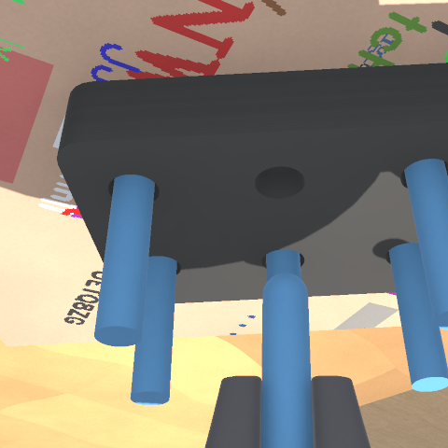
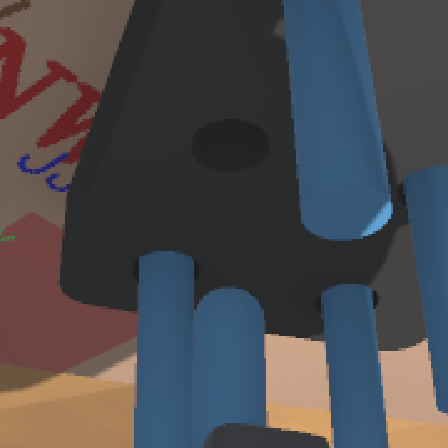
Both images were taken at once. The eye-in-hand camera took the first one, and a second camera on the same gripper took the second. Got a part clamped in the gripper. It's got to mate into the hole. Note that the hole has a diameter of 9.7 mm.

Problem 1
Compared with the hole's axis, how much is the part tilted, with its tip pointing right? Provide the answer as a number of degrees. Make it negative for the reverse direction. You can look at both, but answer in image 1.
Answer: 2
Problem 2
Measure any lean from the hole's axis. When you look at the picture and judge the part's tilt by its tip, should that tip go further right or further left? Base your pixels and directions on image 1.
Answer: The tip should go further left.
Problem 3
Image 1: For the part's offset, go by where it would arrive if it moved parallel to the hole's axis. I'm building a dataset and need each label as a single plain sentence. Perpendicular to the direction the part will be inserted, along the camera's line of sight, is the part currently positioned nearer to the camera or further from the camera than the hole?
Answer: It is positioned nearer to the camera.
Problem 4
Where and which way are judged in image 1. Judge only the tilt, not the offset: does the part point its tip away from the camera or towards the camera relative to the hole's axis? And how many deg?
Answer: 0°
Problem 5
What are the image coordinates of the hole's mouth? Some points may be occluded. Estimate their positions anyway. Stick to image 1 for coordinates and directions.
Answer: (279, 183)
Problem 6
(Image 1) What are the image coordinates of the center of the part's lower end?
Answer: (285, 276)
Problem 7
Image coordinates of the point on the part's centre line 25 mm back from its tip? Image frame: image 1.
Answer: (286, 419)
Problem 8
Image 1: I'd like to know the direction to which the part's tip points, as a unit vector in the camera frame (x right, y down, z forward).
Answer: [0.00, -0.81, 0.58]
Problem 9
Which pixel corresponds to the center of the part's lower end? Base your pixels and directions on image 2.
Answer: (228, 292)
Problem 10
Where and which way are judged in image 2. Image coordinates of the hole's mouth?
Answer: (230, 146)
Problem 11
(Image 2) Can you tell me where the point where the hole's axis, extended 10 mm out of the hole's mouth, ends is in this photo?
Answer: (232, 212)
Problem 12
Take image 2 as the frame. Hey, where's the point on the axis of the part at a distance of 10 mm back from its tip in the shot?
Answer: (229, 374)
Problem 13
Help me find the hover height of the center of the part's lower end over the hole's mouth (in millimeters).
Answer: 21.2 mm
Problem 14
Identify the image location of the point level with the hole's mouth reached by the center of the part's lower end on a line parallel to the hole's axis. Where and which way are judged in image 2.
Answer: (224, 145)
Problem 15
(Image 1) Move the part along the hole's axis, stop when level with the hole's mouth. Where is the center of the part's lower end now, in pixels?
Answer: (279, 180)
